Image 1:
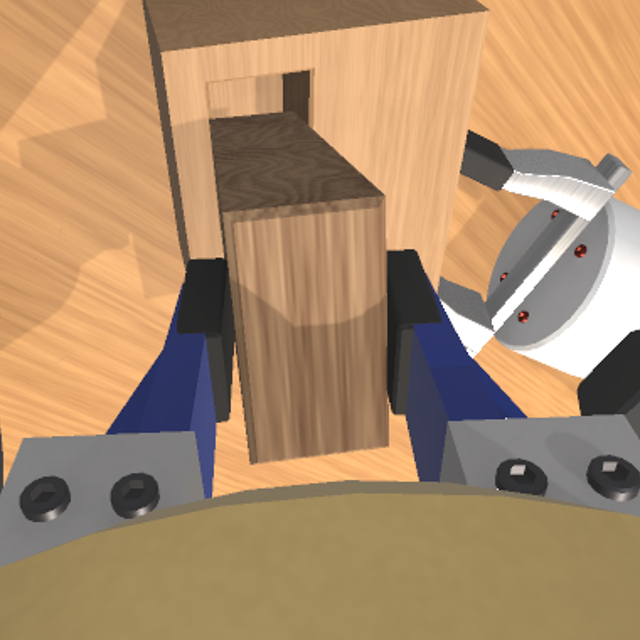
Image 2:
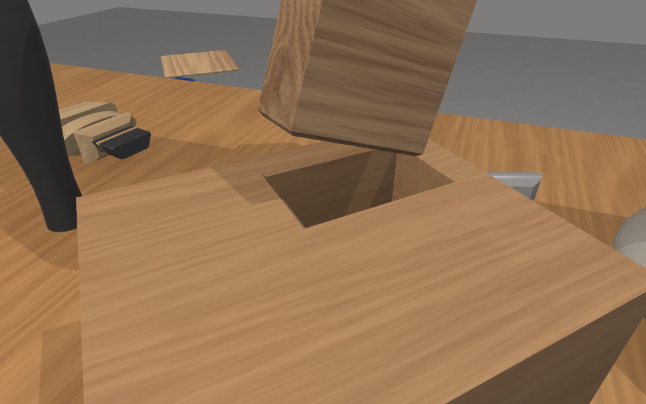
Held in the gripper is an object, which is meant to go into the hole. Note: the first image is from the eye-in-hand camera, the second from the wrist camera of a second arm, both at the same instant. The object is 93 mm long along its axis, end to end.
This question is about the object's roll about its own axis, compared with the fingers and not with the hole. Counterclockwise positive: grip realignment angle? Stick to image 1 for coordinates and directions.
-2°

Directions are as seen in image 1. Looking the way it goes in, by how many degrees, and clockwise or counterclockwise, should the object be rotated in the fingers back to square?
It should be rotated 2° clockwise back to square.

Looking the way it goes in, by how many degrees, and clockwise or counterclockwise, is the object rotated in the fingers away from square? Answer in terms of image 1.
It's rotated 2° counterclockwise away from square.

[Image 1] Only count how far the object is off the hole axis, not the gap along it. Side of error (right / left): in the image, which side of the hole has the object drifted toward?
Left

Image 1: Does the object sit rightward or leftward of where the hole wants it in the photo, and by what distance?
Leftward, 5.4 mm

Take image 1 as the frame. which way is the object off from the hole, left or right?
left

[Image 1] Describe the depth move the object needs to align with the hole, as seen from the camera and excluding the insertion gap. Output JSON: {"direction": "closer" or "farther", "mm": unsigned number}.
{"direction": "closer", "mm": 2.1}

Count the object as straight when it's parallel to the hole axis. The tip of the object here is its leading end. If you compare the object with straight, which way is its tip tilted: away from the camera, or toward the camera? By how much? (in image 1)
Away from the camera, 22 degrees

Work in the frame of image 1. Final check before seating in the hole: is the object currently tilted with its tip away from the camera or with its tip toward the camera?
It is tilted with its tip 22° away from the camera.

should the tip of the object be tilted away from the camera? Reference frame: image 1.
no
